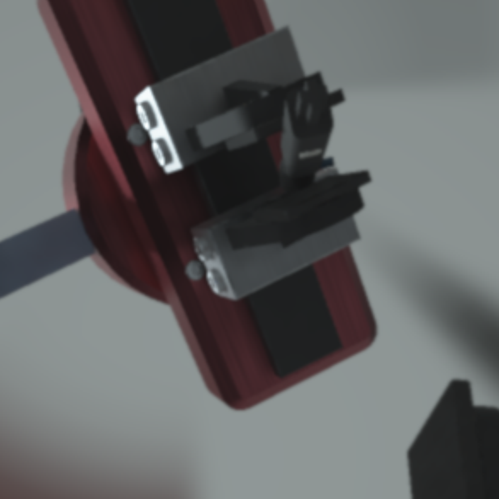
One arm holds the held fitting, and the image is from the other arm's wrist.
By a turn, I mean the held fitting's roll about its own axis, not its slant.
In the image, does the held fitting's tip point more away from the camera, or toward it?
toward

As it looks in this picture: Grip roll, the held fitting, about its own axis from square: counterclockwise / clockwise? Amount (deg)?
11° clockwise

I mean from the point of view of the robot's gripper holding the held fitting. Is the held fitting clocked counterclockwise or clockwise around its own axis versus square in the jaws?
counterclockwise

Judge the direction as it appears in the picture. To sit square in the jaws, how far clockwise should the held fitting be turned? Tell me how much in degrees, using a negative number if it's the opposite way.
-11

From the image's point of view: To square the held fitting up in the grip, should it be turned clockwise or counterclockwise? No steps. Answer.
counterclockwise
